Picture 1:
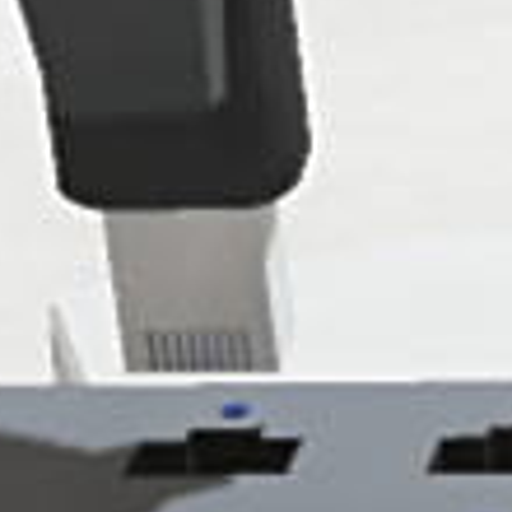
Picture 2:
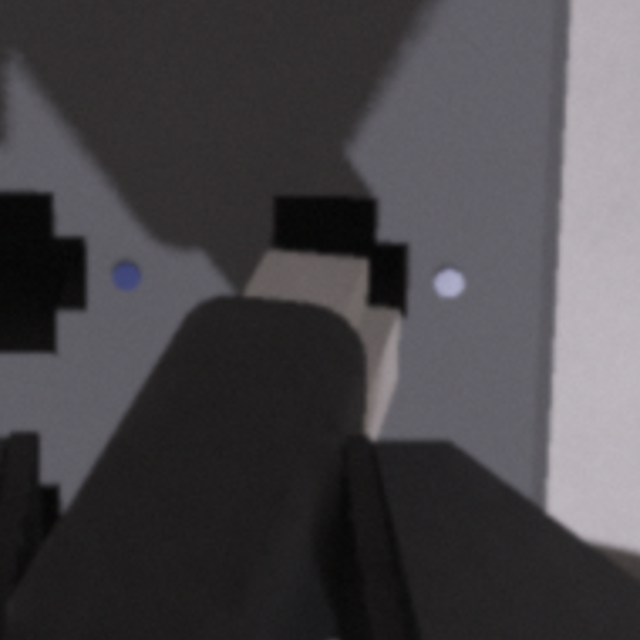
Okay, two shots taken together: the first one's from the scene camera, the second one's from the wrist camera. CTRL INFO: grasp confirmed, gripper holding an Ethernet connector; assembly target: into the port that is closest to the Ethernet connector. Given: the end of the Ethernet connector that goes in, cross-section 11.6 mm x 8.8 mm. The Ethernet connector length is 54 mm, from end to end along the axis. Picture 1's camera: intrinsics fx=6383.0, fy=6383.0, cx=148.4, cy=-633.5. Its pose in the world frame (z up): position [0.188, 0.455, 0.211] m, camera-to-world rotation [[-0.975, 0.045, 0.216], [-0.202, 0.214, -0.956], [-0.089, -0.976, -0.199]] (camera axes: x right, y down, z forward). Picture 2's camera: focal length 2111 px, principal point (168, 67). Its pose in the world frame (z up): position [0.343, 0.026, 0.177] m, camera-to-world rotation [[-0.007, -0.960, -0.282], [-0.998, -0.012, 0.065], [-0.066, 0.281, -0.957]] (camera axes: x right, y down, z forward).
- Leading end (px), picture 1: (211, 353)
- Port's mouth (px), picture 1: (213, 457)
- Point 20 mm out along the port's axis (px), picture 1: (189, 197)
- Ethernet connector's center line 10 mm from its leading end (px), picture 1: (194, 233)
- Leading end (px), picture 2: (315, 335)
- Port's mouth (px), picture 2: (324, 278)
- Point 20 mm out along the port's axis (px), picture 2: (325, 403)
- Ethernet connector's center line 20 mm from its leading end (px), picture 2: (253, 472)
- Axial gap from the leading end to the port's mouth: 8.3 mm
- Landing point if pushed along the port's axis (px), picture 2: (315, 288)
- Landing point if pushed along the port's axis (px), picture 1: (220, 459)

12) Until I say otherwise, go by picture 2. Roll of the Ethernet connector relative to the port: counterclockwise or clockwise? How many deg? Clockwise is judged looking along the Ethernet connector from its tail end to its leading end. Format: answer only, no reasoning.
1° clockwise

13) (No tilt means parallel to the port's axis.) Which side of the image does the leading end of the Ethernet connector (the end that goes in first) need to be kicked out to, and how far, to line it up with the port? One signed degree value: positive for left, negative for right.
10°

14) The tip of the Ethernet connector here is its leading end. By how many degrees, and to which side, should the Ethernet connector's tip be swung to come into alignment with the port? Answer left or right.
10 degrees, left

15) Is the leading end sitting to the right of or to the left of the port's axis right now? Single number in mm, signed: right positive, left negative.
-0.6

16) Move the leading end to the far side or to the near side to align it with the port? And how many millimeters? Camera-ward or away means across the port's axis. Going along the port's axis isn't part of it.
0.7 mm to the near side

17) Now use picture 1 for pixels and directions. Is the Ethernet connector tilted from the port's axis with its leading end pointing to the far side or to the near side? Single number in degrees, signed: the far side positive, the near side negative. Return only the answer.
+10

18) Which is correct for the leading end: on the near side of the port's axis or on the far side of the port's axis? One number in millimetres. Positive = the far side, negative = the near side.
-0.7
